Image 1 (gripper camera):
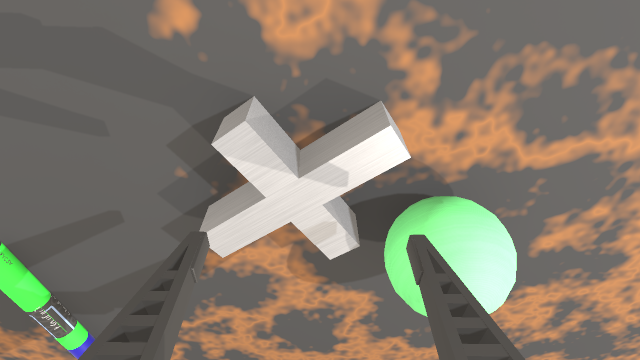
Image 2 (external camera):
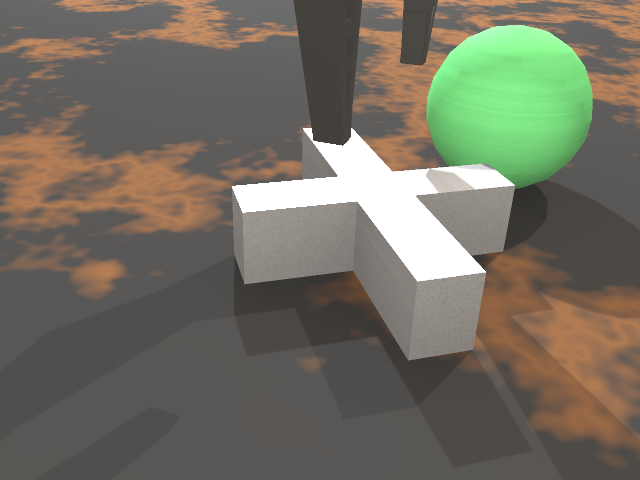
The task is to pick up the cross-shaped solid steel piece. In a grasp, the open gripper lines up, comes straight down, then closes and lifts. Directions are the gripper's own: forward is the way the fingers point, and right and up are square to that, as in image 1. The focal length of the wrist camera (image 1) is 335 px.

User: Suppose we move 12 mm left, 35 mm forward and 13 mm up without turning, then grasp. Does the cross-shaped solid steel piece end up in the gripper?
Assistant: No.
